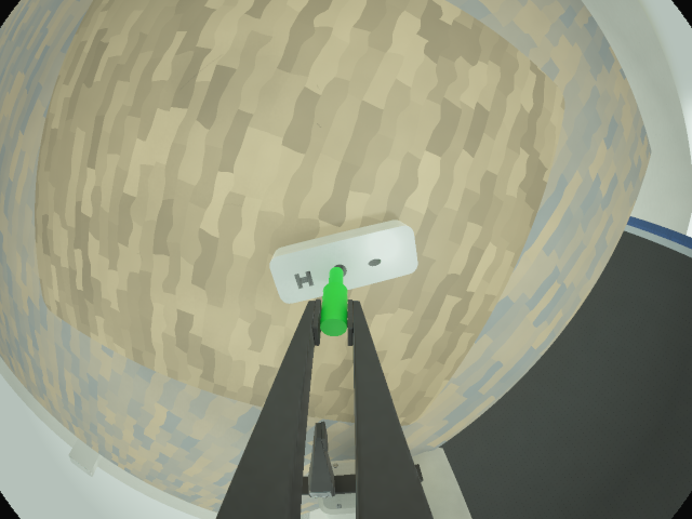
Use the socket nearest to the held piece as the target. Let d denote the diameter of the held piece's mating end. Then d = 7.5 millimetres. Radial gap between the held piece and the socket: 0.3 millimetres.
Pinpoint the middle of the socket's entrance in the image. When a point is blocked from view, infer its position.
(339, 271)

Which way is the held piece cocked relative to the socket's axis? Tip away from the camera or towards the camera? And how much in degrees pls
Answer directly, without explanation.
12.2 degrees towards

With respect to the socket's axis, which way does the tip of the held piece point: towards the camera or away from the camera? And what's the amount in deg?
12.2 degrees towards

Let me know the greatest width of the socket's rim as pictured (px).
15

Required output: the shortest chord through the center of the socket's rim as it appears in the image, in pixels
14

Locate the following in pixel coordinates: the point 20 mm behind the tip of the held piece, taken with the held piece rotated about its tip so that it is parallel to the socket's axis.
(339, 287)

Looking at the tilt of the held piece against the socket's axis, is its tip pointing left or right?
Right

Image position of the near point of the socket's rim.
(337, 264)

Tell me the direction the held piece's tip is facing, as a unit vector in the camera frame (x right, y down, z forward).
[0.00, -0.54, 0.84]

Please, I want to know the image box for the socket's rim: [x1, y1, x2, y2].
[332, 264, 346, 278]

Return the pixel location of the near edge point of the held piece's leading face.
(334, 266)

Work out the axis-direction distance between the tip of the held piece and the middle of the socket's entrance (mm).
1.1

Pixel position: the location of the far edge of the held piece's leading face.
(337, 277)

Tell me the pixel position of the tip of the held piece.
(336, 272)

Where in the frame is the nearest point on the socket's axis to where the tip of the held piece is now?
(339, 272)

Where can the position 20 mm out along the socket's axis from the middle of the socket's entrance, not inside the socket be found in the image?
(343, 286)

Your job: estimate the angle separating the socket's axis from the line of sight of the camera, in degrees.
22.0

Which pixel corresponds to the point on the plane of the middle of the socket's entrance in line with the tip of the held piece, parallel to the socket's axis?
(336, 271)
